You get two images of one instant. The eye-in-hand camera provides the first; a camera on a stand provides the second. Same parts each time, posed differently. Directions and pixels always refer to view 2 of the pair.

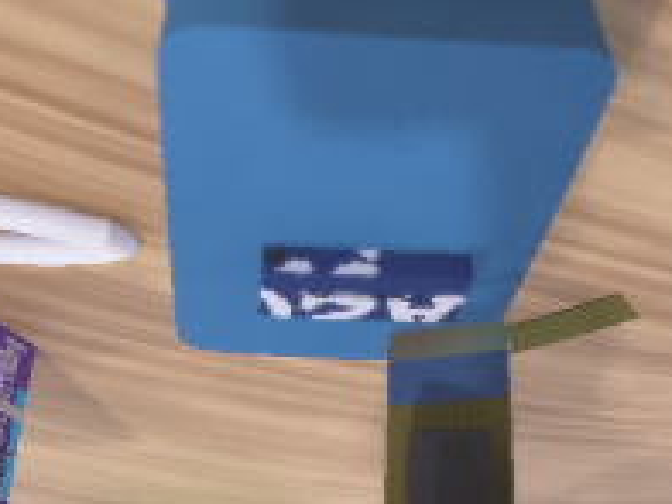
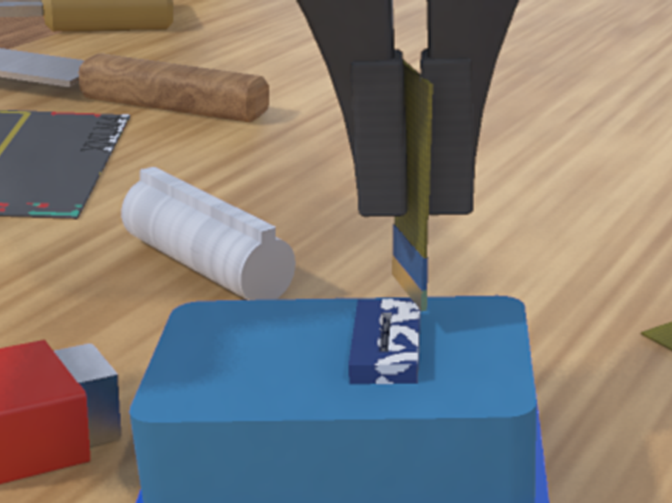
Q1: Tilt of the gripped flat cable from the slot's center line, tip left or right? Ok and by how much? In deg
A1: 3.0 deg left
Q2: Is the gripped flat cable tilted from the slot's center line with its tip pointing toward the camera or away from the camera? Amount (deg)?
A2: 2.7 deg away
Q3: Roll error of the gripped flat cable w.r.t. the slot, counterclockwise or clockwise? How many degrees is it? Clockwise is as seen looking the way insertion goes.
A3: 21.7 deg counterclockwise
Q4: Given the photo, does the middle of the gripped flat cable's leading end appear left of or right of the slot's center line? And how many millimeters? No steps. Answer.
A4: 4.3 mm right
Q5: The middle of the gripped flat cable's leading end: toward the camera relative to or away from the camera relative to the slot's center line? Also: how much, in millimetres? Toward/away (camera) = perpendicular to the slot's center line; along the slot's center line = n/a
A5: 10.8 mm away
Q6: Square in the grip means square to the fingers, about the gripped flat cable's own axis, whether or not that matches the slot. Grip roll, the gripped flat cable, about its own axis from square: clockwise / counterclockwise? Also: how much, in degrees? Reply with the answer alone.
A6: 21.6 deg counterclockwise
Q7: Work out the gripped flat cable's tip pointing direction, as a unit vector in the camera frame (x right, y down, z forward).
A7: [-0.02, 0.86, 0.51]
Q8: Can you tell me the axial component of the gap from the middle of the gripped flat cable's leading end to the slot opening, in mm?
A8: 1.9

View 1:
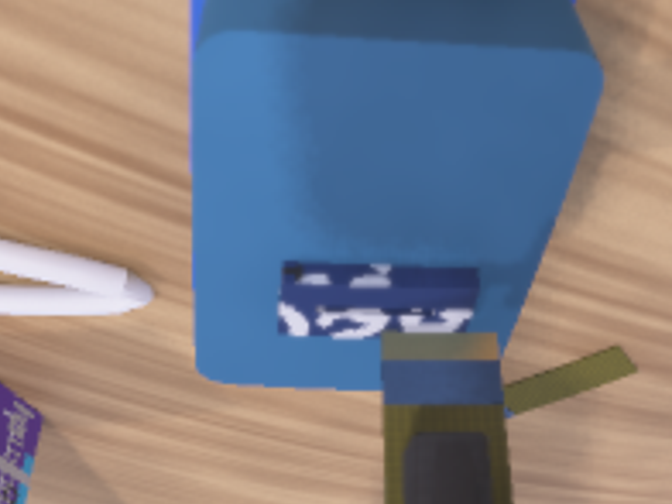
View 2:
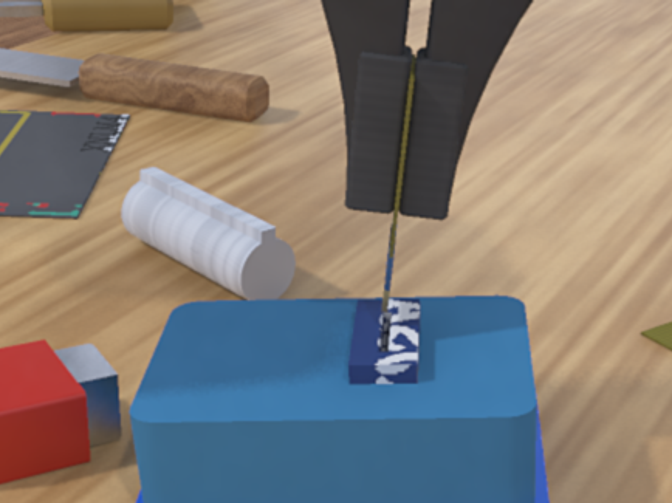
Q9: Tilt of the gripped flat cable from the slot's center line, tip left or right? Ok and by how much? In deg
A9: 8.5 deg left
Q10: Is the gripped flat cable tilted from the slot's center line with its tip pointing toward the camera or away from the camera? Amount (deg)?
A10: 0.6 deg away
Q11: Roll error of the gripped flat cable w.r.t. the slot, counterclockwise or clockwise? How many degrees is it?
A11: 0.0 deg
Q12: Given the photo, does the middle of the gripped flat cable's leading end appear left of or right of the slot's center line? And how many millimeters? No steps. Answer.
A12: 0.4 mm right
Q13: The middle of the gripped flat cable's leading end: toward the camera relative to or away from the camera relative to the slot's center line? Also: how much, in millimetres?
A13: 7.7 mm away
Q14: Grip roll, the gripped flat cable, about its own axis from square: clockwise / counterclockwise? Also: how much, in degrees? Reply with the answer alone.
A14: 0.0 deg
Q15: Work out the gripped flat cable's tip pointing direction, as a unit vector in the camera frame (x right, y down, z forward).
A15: [-0.11, 0.88, 0.47]
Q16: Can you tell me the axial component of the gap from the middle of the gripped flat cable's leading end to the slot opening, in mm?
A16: 3.3

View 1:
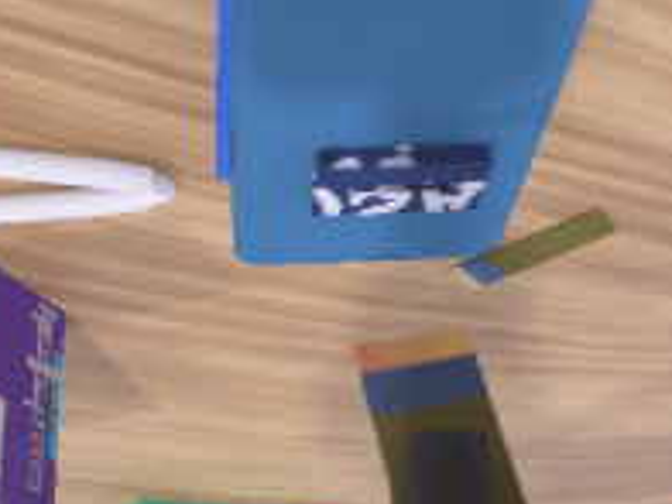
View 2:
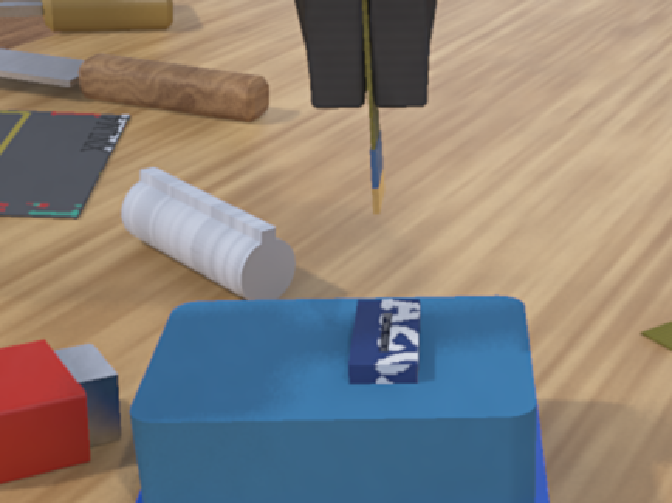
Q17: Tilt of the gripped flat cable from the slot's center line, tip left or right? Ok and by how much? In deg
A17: 0.6 deg right
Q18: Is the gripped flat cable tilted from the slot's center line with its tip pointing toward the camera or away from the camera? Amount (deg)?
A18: 6.5 deg toward
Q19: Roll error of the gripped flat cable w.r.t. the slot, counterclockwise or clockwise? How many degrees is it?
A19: 0.0 deg
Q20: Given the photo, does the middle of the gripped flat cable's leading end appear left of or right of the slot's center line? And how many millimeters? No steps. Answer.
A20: 0.1 mm left
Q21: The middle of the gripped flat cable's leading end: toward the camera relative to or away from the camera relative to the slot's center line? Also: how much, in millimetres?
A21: 2.6 mm toward
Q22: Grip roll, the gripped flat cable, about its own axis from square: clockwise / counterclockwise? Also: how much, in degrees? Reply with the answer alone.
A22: 0.2 deg clockwise
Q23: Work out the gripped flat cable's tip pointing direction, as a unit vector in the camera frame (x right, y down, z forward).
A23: [0.05, 0.93, 0.36]
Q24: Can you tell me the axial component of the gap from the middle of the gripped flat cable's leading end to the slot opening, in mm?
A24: 23.9

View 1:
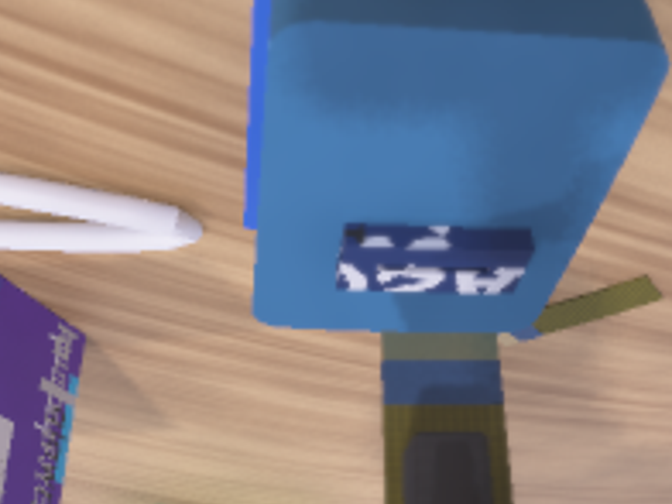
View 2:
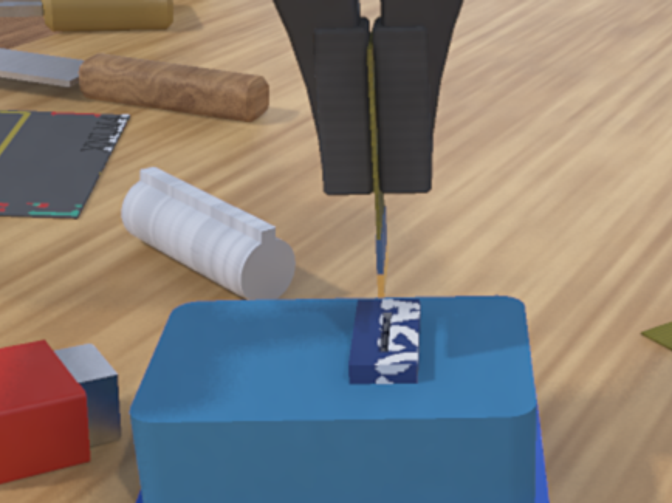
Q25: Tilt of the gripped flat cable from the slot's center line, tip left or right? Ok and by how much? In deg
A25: 0.0 deg
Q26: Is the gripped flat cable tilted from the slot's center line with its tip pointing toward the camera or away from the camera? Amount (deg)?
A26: 0.0 deg
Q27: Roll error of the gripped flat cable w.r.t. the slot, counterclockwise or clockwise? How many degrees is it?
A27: 0.0 deg
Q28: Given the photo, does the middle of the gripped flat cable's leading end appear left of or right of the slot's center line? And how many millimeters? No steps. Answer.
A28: 0.0 mm
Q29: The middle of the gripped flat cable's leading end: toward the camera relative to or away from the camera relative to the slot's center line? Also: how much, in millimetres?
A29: 0.0 mm
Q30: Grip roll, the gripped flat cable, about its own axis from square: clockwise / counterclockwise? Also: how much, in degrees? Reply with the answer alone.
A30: 0.0 deg
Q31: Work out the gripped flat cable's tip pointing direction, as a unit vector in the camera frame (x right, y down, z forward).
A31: [0.04, 0.88, 0.47]
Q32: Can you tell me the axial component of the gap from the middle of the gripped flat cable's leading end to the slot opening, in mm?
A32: 9.5

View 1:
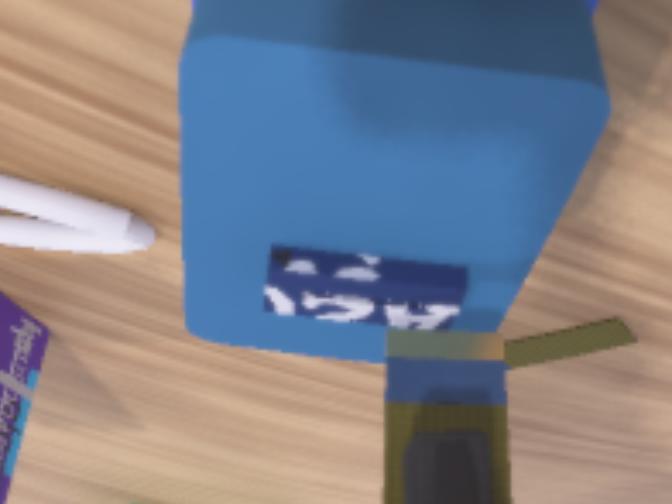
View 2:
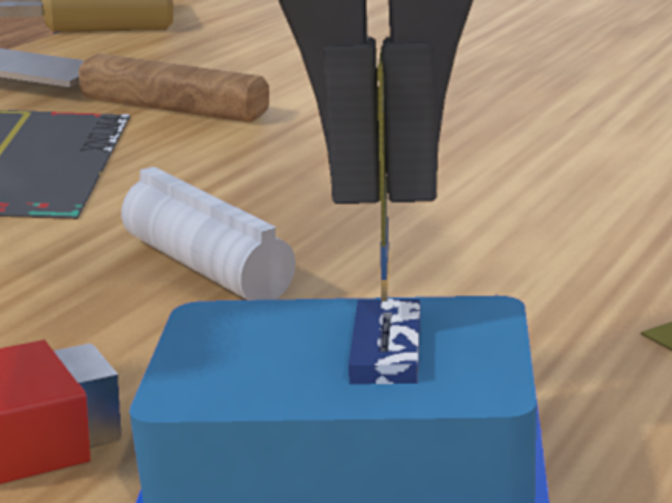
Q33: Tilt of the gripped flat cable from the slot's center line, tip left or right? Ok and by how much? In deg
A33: 1.5 deg left
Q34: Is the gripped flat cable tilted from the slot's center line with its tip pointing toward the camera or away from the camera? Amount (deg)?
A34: 2.1 deg toward
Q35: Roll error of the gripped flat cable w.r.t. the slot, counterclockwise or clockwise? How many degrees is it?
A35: 1.0 deg counterclockwise
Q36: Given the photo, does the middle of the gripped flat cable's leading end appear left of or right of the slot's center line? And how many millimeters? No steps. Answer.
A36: 0.3 mm right
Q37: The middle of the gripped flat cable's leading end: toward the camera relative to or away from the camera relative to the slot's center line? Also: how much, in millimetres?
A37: 10.6 mm away
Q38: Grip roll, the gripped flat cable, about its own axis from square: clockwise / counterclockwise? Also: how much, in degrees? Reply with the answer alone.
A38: 0.0 deg
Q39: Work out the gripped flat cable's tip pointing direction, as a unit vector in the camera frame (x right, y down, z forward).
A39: [0.01, 0.90, 0.43]
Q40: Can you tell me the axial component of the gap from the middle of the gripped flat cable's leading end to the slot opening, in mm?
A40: 3.5

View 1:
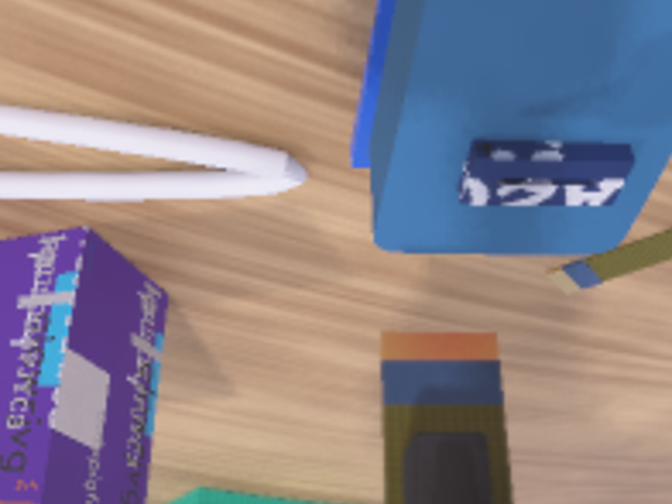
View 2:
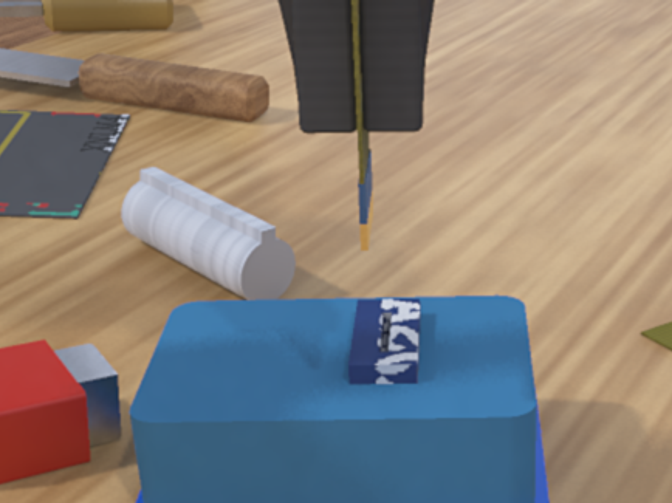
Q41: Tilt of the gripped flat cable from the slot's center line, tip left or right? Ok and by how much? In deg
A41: 0.6 deg left
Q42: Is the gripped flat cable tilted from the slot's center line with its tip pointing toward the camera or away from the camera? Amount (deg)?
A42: 0.3 deg away
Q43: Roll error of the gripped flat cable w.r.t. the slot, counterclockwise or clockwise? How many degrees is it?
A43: 0.0 deg
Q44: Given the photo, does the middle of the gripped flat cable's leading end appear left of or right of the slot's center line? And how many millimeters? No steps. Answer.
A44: 2.1 mm left
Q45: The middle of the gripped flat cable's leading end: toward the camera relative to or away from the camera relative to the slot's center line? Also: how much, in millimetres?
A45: 18.9 mm toward
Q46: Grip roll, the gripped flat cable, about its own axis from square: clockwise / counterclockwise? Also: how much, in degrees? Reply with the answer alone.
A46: 0.0 deg
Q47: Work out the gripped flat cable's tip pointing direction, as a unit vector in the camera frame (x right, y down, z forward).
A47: [0.03, 0.88, 0.47]
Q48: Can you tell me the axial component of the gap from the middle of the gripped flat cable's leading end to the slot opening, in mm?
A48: 25.8
